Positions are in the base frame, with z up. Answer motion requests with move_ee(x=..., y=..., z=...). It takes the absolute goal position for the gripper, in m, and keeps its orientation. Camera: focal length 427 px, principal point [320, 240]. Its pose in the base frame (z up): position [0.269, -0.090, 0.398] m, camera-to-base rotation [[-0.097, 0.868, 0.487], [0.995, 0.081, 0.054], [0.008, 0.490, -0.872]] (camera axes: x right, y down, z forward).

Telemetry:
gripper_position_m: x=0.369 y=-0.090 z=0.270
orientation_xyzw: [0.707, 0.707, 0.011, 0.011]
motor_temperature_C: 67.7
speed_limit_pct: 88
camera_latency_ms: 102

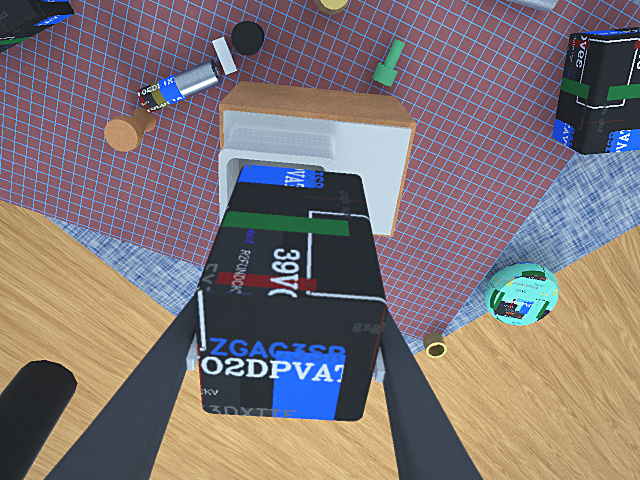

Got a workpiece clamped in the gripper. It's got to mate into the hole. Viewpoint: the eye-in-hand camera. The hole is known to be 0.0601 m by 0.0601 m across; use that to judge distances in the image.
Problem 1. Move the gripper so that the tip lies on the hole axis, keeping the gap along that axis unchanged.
move_ee(x=0.390, y=-0.105, z=0.270)
